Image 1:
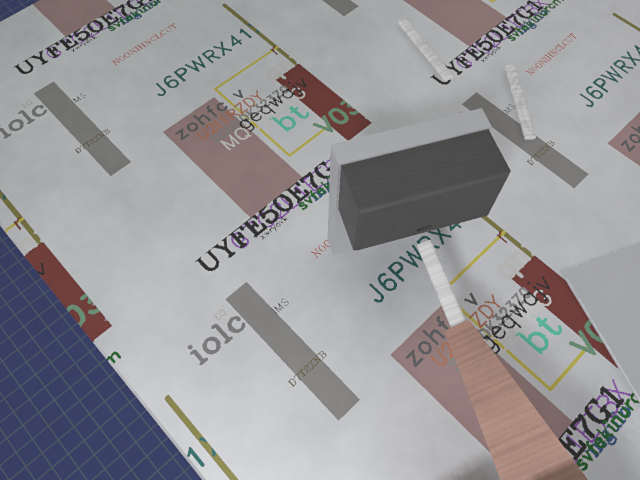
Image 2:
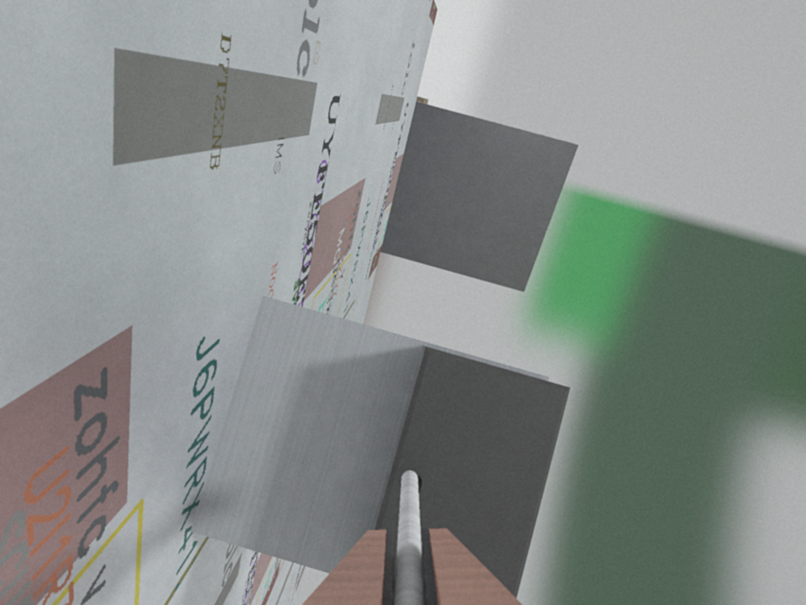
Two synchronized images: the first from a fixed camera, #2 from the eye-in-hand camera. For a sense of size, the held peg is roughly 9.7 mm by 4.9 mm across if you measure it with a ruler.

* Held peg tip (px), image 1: (424, 243)
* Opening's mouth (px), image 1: (424, 228)
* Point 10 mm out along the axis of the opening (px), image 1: (430, 241)
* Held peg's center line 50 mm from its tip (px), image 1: (454, 315)
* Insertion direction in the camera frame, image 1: [-0.29, -0.85, 0.44]
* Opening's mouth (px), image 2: (411, 489)
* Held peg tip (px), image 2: (409, 486)
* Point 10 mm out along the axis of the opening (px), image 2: (412, 499)
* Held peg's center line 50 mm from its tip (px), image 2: (409, 557)
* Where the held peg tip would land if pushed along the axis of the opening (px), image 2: (409, 478)
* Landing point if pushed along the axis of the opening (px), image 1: (418, 230)
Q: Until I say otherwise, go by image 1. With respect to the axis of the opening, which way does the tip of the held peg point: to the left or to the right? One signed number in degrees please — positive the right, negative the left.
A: 0
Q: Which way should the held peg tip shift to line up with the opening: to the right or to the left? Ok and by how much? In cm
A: Right, 0.4 cm
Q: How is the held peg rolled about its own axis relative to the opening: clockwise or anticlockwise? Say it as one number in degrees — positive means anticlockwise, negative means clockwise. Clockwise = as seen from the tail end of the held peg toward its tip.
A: 17
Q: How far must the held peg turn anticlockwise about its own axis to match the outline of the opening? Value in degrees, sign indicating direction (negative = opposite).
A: -17
